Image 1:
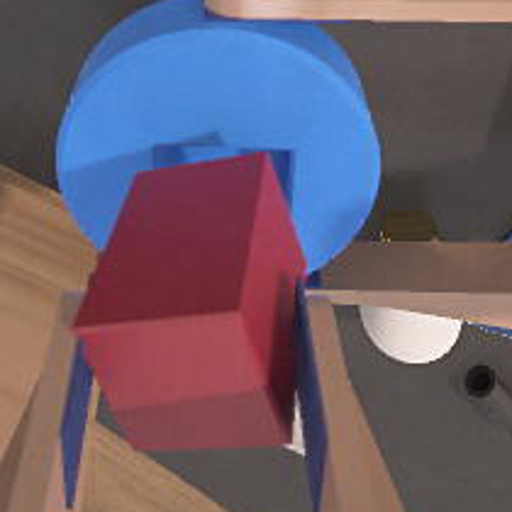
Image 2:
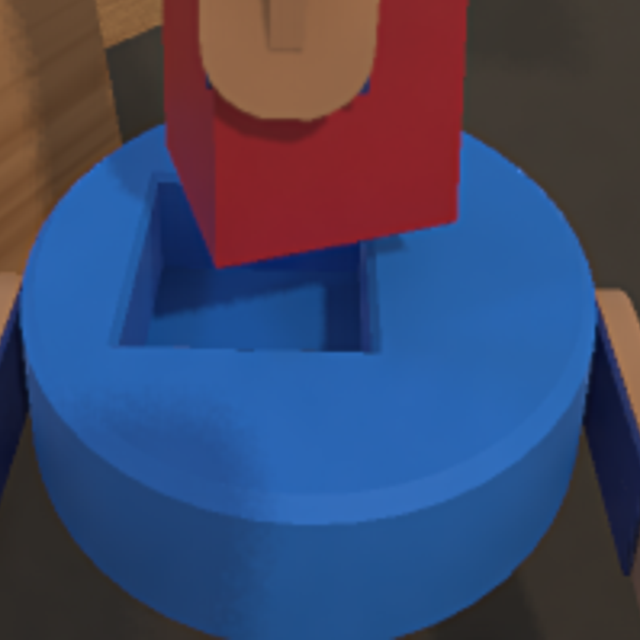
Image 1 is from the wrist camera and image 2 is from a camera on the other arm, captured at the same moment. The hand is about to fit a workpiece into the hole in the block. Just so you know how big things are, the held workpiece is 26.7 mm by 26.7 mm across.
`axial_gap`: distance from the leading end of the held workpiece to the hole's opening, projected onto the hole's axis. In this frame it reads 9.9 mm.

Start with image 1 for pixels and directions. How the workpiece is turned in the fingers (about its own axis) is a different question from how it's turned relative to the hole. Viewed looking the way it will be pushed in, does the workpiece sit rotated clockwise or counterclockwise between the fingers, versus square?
counterclockwise
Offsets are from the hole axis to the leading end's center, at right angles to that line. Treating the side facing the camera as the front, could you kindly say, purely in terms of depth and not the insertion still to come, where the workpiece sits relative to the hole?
In front of it
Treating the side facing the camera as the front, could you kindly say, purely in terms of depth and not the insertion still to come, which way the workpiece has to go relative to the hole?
Toward the back
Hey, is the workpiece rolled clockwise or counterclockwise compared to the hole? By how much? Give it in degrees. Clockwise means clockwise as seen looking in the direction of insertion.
Counterclockwise, 19.7°
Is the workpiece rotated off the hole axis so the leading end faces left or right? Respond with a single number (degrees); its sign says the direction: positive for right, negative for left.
8.3
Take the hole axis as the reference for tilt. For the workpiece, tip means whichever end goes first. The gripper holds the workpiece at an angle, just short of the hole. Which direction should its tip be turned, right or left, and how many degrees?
Left, 8.3 degrees
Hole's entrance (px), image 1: (222, 204)
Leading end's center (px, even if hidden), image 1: (222, 215)
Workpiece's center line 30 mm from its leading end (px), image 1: (192, 342)
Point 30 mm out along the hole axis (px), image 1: (219, 319)
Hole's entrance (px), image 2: (253, 251)
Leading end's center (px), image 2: (301, 185)
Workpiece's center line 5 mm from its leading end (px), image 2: (301, 146)
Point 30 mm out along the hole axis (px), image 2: (253, 33)
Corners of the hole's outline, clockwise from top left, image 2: (158, 176), (363, 181), (372, 345), (117, 339)
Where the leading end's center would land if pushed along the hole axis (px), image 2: (299, 253)
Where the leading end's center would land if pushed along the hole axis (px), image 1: (222, 182)
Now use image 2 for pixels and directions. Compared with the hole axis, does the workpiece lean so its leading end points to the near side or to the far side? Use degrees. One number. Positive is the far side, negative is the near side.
-8.3
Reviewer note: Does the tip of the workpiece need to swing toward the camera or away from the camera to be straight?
The tip needs to swing 8.3° away from the camera.
